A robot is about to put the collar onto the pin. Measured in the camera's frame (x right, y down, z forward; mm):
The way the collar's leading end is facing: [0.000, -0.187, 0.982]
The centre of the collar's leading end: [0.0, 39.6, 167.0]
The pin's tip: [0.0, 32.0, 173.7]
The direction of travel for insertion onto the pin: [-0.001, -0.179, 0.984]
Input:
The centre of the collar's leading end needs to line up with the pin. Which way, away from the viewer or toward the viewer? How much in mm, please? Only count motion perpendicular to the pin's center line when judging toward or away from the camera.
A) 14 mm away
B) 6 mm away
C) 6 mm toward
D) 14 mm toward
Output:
C
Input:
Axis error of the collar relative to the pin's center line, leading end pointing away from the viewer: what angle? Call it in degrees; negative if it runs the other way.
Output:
0
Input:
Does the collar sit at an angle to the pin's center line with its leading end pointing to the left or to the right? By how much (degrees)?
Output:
0°
